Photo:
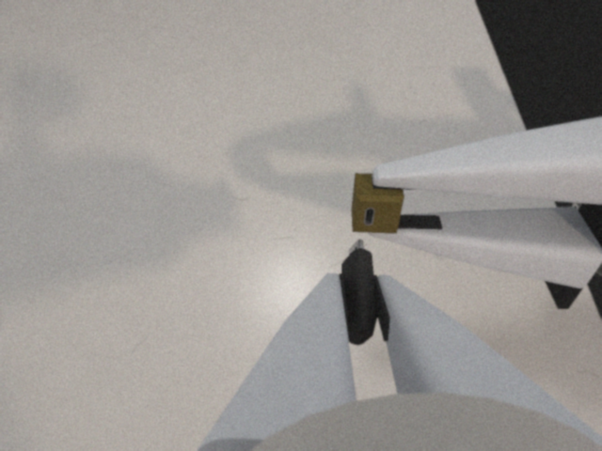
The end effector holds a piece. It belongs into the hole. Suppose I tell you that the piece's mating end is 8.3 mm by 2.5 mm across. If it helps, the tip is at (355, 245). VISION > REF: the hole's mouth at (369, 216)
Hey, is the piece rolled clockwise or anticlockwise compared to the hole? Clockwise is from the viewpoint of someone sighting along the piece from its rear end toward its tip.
Clockwise
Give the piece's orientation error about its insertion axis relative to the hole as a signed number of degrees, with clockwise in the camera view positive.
28°
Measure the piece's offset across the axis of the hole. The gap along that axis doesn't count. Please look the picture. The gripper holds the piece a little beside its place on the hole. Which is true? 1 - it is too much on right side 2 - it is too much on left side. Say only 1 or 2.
2
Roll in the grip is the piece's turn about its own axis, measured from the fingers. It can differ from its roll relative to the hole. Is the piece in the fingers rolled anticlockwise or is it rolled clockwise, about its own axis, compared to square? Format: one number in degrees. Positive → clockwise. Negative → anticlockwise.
28
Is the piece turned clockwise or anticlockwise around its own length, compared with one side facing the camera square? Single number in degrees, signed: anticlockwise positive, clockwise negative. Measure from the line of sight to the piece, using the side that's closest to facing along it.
-35
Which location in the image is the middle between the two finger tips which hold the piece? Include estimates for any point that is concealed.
(357, 284)
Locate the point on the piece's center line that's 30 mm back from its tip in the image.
(359, 311)
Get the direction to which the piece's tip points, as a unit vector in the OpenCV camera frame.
[0.05, -0.69, 0.72]
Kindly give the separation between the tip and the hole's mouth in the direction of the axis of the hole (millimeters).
15.8 mm
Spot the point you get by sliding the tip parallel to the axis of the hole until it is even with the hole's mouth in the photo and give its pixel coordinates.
(354, 217)
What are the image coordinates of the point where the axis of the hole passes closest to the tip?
(371, 244)
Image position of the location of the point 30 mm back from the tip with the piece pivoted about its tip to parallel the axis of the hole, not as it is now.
(359, 311)
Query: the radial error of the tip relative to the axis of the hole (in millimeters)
6.1 mm
